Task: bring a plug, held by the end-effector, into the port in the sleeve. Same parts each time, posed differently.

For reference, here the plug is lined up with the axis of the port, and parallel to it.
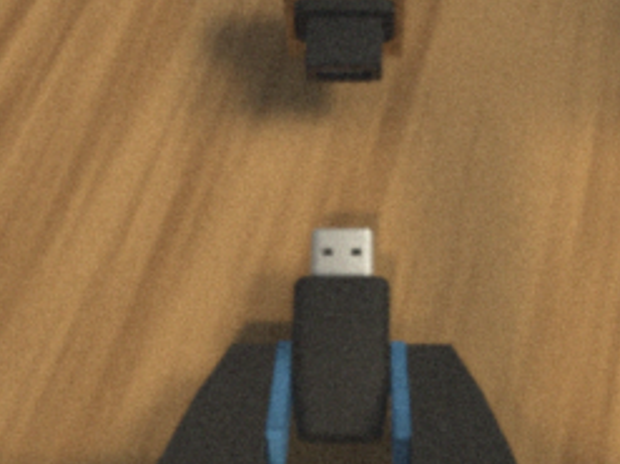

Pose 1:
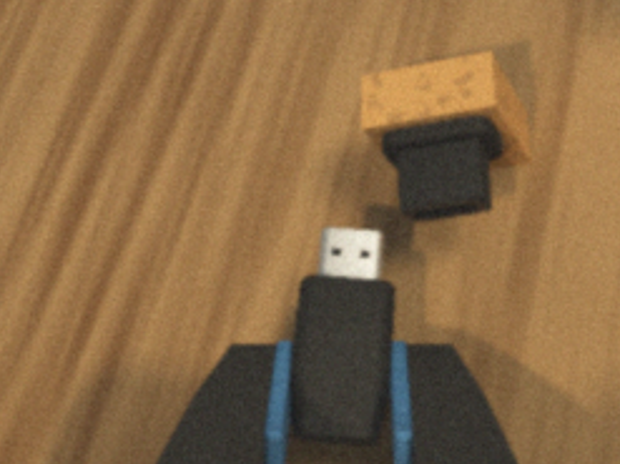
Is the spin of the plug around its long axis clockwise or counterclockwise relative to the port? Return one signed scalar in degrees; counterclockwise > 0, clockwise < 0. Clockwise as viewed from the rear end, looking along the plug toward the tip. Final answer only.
-22
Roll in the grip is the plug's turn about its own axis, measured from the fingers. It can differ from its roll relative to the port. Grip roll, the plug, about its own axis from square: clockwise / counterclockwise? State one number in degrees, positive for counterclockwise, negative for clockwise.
0
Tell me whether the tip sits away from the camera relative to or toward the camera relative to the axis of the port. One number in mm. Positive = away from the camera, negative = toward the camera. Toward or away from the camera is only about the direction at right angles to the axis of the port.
5
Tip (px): (352, 231)
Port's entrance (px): (445, 210)
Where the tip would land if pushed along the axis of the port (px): (352, 226)

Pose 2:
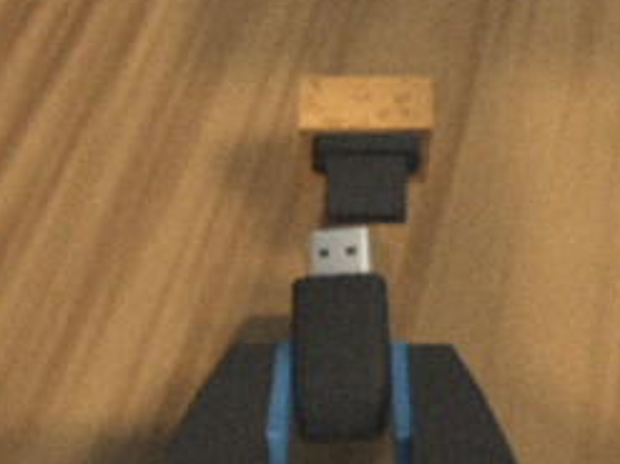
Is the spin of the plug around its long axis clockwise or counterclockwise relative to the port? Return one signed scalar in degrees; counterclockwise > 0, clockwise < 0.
5
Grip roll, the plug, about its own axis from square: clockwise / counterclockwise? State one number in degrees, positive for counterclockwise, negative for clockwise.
5
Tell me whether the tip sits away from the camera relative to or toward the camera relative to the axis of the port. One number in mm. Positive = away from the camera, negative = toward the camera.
-1
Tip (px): (338, 231)
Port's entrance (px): (365, 218)
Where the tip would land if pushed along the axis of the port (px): (338, 215)

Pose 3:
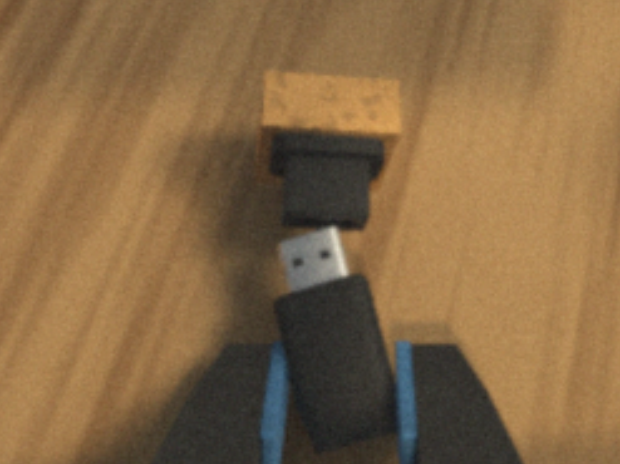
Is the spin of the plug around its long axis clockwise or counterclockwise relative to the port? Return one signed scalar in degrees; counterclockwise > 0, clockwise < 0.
17
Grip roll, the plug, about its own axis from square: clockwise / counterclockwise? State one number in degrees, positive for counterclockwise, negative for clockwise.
8
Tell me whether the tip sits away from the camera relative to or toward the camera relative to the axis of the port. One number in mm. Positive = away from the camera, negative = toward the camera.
1
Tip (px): (307, 235)
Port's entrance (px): (325, 223)
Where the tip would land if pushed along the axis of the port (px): (307, 226)

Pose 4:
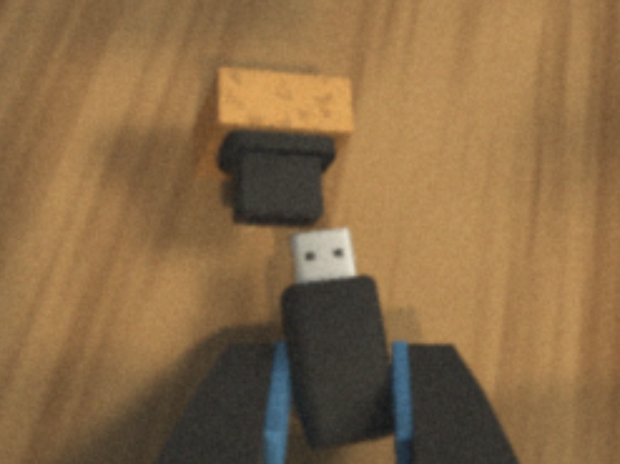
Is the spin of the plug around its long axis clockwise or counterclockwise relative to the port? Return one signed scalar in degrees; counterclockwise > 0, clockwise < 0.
8
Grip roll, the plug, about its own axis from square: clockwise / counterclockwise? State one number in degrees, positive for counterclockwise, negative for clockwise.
-10
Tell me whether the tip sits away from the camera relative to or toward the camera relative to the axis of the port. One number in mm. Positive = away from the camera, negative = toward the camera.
1
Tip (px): (318, 232)
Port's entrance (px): (278, 220)
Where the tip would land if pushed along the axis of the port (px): (318, 221)

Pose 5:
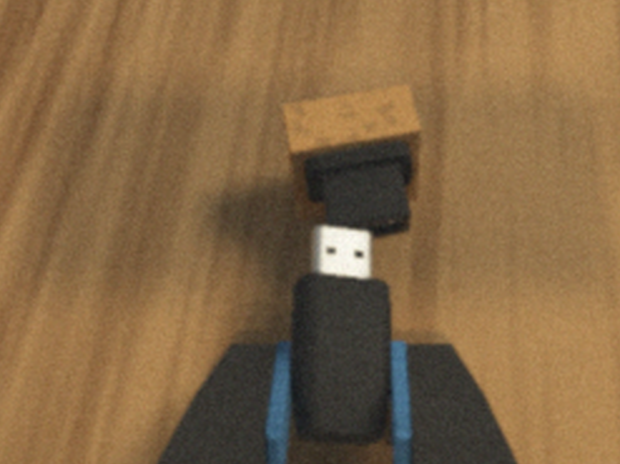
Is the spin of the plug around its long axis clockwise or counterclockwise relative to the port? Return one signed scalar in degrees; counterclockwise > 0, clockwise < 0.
-19
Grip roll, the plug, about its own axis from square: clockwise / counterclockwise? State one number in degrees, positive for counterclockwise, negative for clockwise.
-19
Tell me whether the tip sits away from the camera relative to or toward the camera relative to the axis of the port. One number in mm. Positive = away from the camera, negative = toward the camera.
-3
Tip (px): (342, 231)
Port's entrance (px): (371, 230)
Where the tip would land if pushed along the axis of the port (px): (341, 226)
